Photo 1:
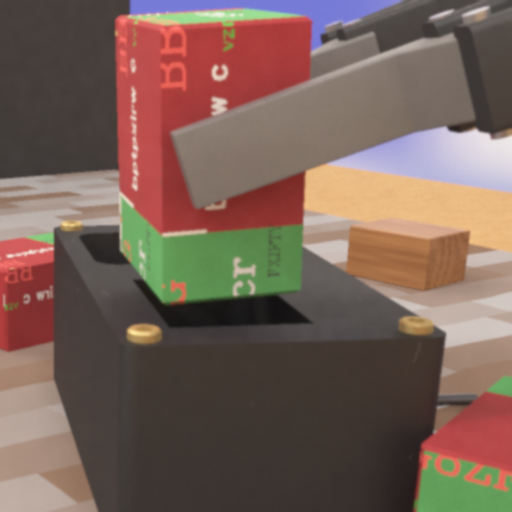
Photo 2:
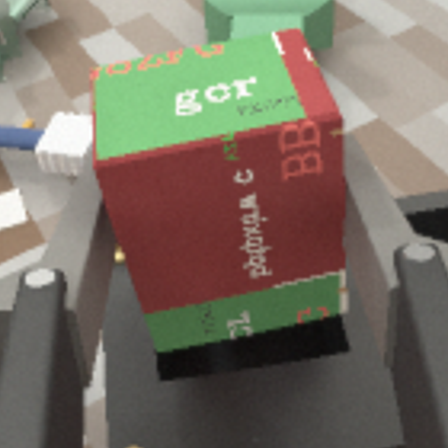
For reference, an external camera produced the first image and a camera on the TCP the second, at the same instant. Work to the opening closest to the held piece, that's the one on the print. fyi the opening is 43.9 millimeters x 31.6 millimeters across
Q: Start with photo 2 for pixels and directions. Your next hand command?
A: Tilt the held piece's tail end 3° right and 3° toward the camera, pivoting on its leading end. Turn it 2° clockwise, as seen from its tail end. Move the held piece 3.2 mm toward the camera. Then slide it straight in.
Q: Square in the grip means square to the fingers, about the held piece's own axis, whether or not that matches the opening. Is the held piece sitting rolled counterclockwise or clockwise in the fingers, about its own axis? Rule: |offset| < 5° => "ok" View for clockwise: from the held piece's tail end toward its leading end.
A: counterclockwise
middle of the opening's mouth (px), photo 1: [215, 299]
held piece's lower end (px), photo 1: [203, 272]
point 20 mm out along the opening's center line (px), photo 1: [220, 214]
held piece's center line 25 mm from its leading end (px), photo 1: [204, 164]
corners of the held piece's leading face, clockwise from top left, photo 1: [125, 254], [235, 244], [294, 292], [166, 304]
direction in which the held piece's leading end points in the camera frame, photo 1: [0.05, 0.93, 0.36]
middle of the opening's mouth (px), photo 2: [245, 311]
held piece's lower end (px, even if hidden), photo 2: [240, 284]
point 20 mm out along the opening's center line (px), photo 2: [240, 259]
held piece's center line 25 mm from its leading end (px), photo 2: [227, 209]
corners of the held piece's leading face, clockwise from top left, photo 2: [149, 257], [310, 223], [341, 312], [161, 350]
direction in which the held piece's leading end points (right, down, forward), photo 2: [0.10, 0.76, 0.65]
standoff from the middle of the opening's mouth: 6.7 mm
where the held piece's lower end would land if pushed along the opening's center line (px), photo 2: [242, 300]
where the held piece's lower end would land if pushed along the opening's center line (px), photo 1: [202, 300]
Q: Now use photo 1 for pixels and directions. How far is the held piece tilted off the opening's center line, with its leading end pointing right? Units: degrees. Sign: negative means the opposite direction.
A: 2
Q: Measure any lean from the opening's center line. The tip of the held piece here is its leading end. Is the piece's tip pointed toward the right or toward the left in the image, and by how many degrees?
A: Toward the right, 2°
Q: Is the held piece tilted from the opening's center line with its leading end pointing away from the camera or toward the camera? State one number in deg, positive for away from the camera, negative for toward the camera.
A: 4
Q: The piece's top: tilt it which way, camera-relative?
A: Away from the camera.
